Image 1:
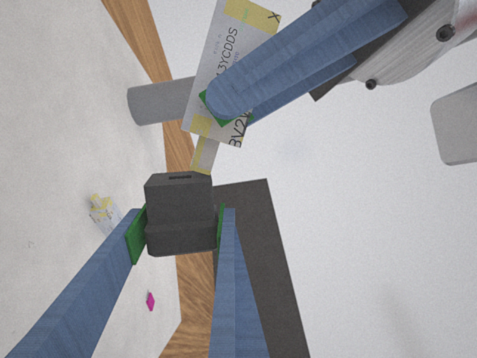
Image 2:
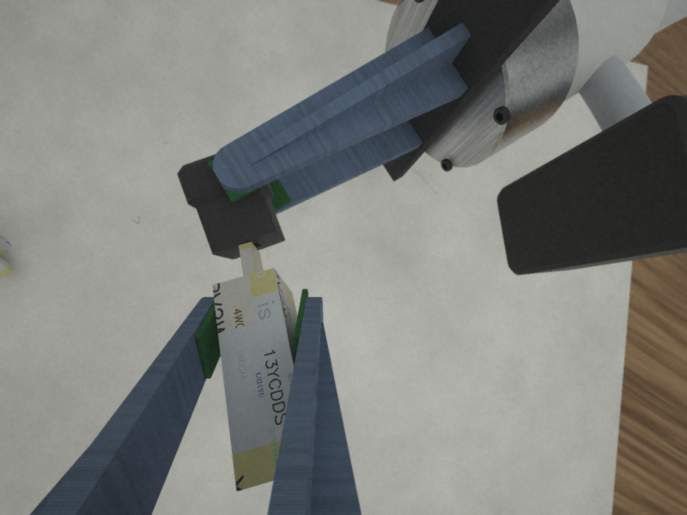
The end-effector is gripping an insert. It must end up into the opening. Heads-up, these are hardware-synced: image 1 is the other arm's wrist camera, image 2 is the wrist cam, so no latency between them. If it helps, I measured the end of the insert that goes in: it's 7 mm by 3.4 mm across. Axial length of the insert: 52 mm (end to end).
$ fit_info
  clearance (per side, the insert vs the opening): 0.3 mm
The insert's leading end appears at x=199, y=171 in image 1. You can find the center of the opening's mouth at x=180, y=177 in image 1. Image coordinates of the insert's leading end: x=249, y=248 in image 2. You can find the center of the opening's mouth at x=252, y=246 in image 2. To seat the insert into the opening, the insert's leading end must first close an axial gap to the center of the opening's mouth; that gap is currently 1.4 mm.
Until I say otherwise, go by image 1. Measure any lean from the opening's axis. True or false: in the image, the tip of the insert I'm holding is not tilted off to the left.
False
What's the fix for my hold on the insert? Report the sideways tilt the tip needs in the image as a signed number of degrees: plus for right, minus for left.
20.8°
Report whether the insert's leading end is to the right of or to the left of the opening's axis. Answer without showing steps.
right
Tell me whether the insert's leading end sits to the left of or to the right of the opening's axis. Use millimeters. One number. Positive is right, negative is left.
7
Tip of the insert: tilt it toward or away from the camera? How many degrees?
Away, 4.7°
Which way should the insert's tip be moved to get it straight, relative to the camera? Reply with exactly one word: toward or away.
away
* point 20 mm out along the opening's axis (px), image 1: x=174, y=115
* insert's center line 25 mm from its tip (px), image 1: x=221, y=99
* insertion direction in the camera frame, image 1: [0.03, 0.96, 0.26]
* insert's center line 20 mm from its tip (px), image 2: x=261, y=321
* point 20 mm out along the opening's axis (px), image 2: x=277, y=313
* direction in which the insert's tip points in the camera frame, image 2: [-0.26, -0.88, 0.41]
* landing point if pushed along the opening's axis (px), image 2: x=247, y=243
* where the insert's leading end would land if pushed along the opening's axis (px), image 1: x=199, y=175
